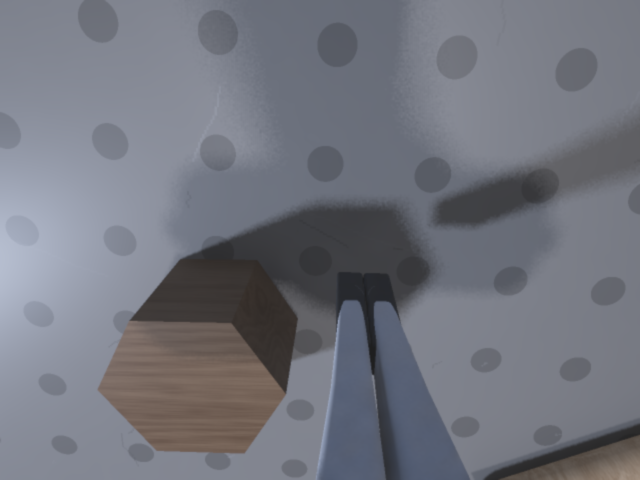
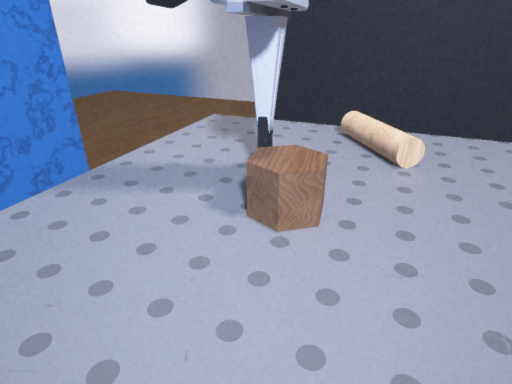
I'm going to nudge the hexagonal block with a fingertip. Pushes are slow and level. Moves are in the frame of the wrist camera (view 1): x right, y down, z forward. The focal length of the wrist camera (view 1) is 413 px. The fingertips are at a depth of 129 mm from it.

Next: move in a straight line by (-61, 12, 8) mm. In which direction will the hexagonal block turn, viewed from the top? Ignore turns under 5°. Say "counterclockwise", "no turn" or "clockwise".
counterclockwise

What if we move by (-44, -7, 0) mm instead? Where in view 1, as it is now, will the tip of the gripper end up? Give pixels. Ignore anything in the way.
(219, 263)

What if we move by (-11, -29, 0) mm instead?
(325, 194)

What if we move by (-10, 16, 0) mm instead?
(331, 337)

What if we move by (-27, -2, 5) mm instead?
(278, 278)
